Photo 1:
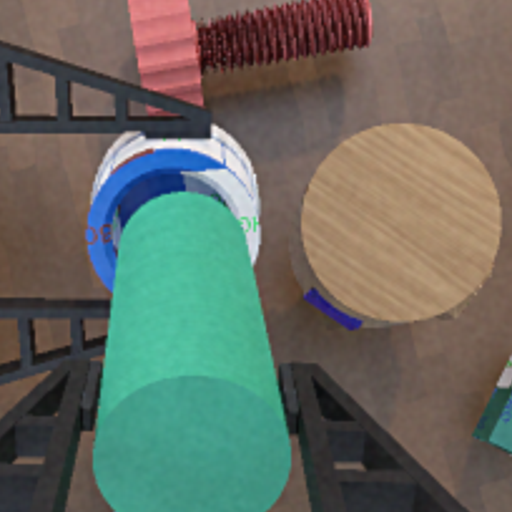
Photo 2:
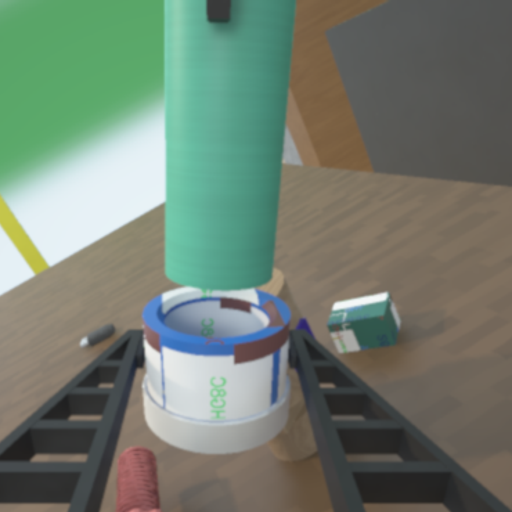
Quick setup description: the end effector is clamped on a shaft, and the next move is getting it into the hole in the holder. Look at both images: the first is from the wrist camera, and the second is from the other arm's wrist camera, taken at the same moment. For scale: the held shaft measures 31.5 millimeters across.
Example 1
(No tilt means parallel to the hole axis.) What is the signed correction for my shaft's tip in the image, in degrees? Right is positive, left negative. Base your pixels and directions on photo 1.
2°

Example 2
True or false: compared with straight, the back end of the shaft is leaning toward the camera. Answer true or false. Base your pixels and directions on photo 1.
false

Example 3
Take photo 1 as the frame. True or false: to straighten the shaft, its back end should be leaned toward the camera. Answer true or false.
true

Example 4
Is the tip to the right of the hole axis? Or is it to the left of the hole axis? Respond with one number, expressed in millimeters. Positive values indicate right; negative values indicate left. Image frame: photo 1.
2.8

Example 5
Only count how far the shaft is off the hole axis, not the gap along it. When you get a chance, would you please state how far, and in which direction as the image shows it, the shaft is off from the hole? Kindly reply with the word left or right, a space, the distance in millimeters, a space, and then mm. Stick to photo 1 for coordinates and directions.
right 2.8 mm
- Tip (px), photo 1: (183, 254)
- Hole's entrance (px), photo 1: (173, 237)
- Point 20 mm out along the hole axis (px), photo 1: (170, 265)
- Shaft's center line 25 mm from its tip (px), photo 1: (185, 298)
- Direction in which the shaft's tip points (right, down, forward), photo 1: [-0.01, -0.47, 0.88]
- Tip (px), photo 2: (219, 272)
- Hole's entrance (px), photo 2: (216, 310)
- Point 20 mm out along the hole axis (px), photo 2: (216, 245)
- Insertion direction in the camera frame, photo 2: [0.00, 0.91, 0.42]
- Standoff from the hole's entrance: 11.0 mm
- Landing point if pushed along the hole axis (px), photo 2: (218, 306)
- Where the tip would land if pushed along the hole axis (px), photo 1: (183, 240)

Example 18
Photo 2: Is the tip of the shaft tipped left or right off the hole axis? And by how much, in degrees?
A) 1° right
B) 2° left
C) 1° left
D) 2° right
B
